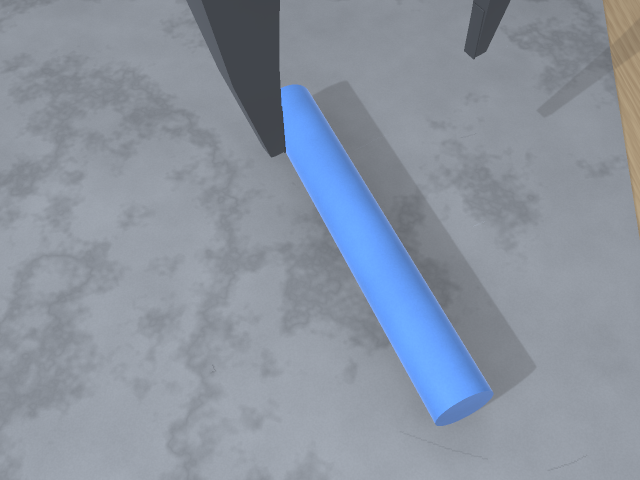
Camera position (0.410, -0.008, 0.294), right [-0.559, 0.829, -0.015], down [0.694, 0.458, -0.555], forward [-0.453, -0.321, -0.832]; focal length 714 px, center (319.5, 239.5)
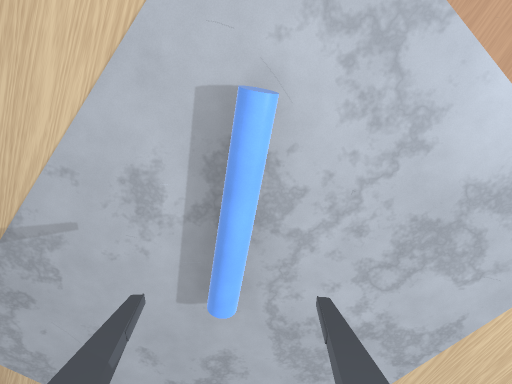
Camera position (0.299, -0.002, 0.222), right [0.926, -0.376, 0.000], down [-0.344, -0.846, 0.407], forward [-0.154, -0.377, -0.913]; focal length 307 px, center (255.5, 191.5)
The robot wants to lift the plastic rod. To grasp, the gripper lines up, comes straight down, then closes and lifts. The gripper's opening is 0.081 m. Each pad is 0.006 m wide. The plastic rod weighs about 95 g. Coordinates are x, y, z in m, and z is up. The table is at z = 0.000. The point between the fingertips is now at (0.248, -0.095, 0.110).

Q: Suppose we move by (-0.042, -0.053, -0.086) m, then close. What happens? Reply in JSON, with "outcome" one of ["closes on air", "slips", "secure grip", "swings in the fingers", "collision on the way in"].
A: {"outcome": "slips"}

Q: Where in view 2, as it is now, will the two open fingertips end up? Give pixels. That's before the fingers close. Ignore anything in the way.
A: (167, 283) and (267, 284)

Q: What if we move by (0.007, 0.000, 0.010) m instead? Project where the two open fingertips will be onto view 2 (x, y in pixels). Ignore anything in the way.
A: (150, 309) and (334, 312)

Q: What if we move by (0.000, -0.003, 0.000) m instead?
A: (148, 303) and (318, 305)

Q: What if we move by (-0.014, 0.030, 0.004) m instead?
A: (76, 264) and (265, 267)

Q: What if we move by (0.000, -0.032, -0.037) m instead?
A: (191, 292) and (321, 294)

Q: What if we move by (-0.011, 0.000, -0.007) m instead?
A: (130, 294) and (293, 296)

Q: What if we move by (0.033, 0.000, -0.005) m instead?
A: (210, 269) and (381, 272)
